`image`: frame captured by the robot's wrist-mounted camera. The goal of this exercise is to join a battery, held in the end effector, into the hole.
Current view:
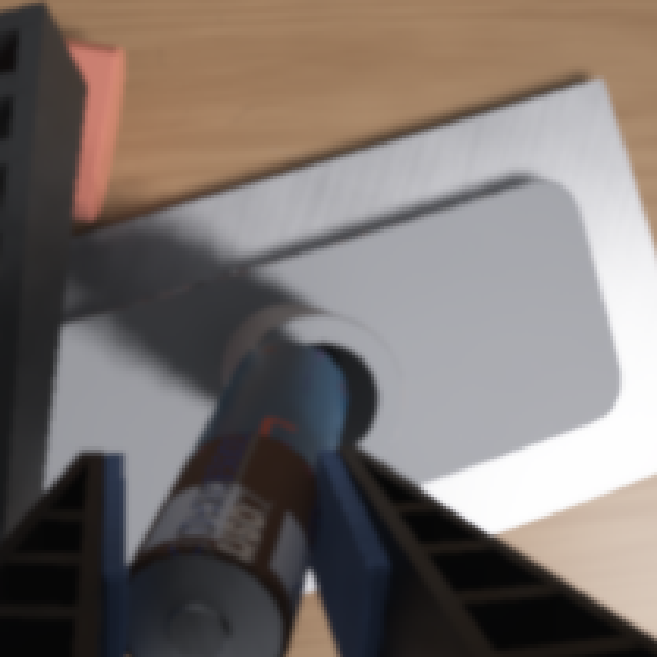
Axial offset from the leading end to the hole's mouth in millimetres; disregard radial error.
Unclear when looking along the axis: roughly 0 to 17 mm. A side view would help.
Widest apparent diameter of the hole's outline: 120 px
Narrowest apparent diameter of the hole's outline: 116 px

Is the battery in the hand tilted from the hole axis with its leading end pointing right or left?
Right
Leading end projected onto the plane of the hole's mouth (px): [285, 392]
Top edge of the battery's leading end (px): [286, 339]
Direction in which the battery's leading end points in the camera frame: [0.28, -0.17, 0.94]
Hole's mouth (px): [319, 401]

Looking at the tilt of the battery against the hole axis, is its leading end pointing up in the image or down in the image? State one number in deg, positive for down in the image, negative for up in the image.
-14
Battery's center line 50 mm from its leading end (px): [228, 554]

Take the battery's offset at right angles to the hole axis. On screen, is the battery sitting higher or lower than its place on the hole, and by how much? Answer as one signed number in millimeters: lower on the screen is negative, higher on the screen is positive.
+1.5 mm
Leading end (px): [288, 395]
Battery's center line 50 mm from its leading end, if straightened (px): [331, 451]
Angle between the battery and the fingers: 16 degrees
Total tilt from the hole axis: 19 degrees
